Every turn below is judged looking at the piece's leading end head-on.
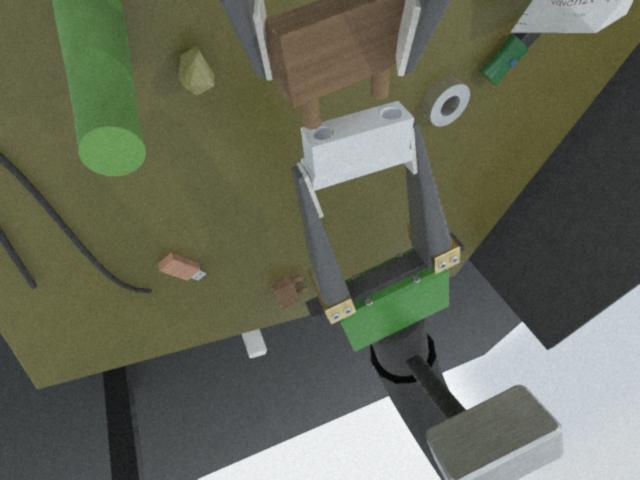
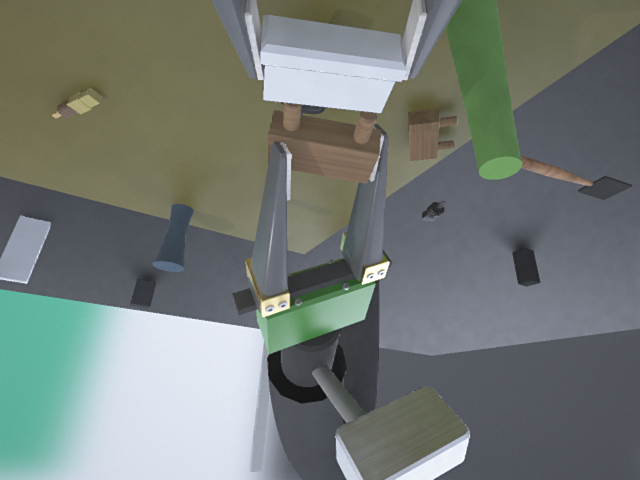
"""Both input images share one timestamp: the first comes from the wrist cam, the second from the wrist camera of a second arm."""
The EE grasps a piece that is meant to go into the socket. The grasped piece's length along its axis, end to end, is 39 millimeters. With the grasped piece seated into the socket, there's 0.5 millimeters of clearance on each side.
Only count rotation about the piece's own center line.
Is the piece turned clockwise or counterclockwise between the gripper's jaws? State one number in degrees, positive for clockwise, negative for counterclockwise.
28
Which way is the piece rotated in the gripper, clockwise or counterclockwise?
clockwise
